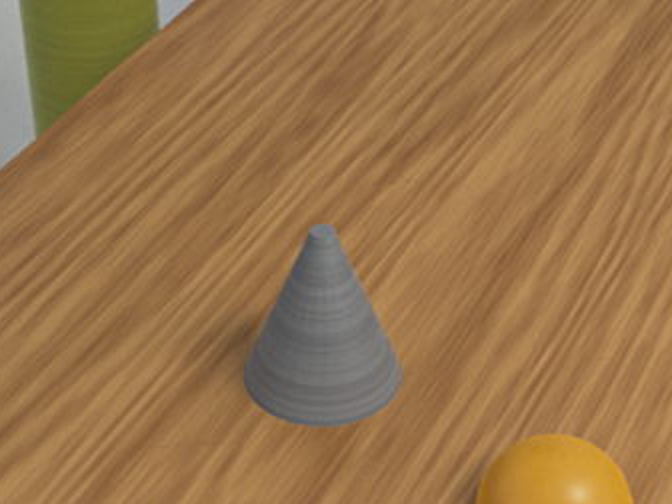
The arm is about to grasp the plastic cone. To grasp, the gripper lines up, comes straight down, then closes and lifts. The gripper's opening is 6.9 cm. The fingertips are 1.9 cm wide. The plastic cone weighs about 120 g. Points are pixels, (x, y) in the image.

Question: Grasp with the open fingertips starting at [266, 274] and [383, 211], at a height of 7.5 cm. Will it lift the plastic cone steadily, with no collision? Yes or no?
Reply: Yes
